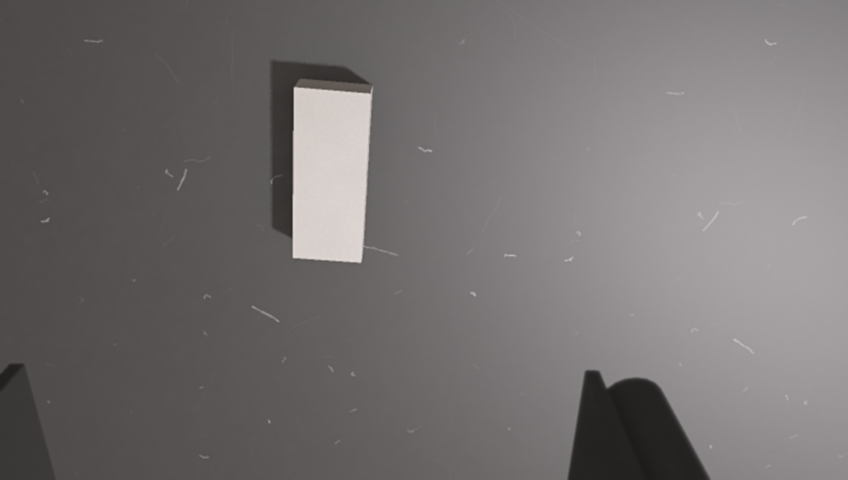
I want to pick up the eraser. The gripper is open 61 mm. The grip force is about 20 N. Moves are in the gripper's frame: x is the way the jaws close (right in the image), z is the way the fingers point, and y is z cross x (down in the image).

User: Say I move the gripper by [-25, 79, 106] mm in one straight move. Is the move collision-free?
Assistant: Yes

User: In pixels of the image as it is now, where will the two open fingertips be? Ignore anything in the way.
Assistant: [187, 397] and [386, 399]

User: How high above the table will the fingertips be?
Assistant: 31 mm

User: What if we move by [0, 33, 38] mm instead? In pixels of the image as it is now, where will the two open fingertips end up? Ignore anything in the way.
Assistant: [182, 436] and [506, 439]

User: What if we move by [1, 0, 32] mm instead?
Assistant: [151, 296] and [534, 302]
